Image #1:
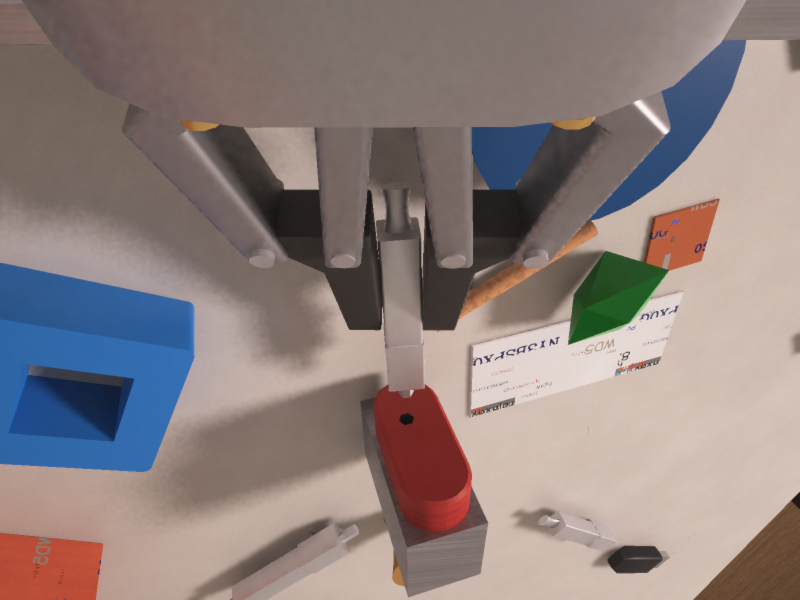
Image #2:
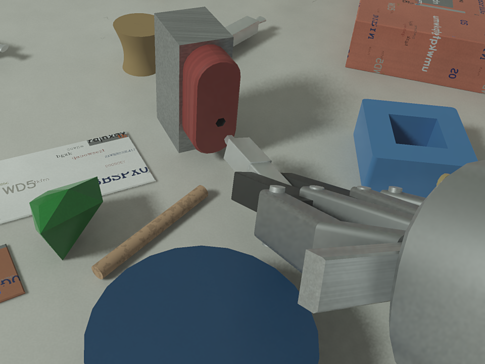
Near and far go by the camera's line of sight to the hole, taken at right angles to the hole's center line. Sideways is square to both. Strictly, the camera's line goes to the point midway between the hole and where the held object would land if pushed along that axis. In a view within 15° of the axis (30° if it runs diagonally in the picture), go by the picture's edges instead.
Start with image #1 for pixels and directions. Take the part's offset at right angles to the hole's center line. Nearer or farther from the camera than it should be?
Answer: farther
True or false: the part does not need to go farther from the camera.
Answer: True
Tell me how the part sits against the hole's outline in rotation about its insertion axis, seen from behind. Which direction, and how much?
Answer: Clockwise, 12 degrees
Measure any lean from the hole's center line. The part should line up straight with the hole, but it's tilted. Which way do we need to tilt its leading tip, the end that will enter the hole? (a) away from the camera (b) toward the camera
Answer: b
